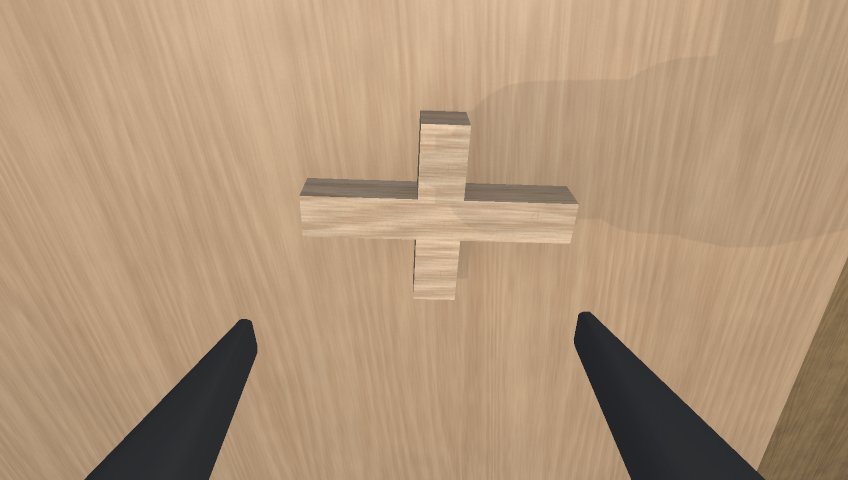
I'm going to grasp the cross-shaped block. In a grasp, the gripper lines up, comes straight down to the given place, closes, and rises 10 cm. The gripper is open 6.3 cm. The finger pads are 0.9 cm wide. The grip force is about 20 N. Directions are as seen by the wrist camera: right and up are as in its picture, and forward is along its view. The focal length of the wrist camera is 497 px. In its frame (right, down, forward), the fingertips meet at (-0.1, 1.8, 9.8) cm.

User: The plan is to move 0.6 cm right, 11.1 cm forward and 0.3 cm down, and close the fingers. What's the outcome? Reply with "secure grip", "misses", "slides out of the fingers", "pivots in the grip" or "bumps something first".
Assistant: secure grip

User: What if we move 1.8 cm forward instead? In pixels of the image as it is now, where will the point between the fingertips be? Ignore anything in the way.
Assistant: (417, 316)

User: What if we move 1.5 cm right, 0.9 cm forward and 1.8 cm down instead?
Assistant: (484, 407)
